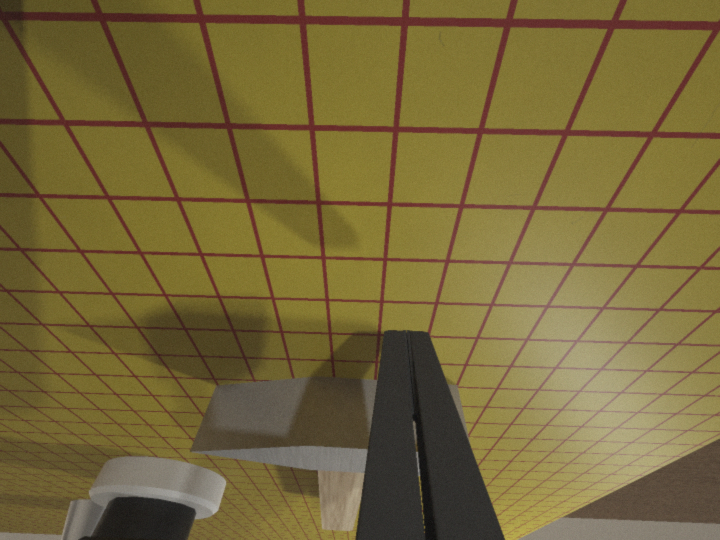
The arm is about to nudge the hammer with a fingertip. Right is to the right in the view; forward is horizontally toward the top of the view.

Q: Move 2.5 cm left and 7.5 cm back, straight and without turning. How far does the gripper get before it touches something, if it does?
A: About 5.1 cm
